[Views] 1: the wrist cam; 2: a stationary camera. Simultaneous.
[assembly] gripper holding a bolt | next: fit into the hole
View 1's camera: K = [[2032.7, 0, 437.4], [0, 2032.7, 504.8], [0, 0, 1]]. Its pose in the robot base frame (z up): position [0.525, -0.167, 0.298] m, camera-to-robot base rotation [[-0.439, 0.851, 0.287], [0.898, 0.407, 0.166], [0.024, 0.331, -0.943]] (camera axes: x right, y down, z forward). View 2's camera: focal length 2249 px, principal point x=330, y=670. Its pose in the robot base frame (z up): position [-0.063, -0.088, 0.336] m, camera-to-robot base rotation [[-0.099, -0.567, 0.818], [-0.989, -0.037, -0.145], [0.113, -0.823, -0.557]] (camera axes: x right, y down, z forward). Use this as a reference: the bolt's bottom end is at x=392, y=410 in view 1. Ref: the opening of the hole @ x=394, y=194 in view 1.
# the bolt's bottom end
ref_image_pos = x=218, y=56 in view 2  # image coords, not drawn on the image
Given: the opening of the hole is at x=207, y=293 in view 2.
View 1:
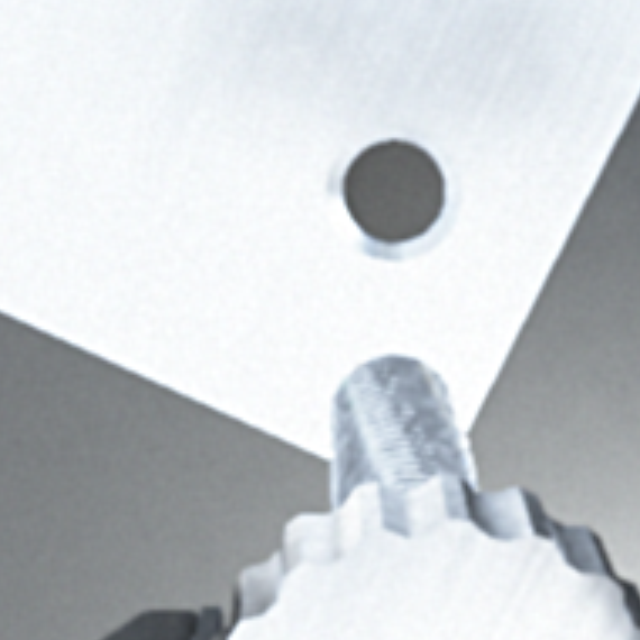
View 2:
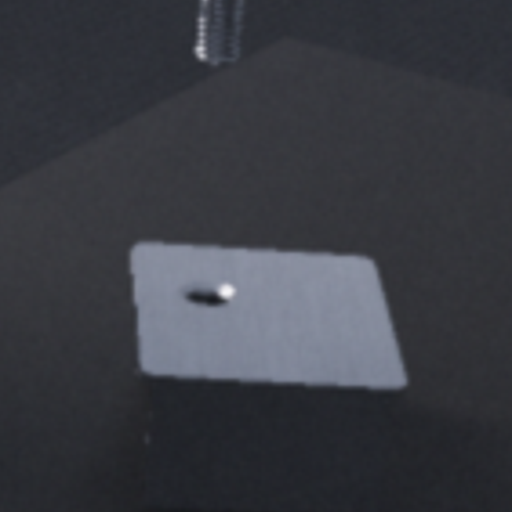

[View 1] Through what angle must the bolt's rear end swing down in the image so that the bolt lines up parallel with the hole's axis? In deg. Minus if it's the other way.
1

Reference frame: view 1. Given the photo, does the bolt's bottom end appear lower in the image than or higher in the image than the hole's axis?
lower

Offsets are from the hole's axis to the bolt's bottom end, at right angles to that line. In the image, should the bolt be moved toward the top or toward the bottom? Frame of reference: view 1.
Top

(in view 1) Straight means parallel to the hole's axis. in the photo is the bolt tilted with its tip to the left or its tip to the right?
left

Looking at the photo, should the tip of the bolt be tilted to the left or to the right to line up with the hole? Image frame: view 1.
To the right.
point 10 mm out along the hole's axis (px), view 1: x=394, y=210
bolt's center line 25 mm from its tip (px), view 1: x=405, y=495
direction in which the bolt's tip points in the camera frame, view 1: [-0.06, -0.32, 0.95]
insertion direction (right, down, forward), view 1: [-0.02, -0.33, 0.94]
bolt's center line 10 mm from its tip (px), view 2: x=220, y=22
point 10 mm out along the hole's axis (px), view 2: x=210, y=263
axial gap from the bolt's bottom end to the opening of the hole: 72.5 mm
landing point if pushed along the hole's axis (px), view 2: x=198, y=284
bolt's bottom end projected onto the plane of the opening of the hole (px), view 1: x=391, y=246
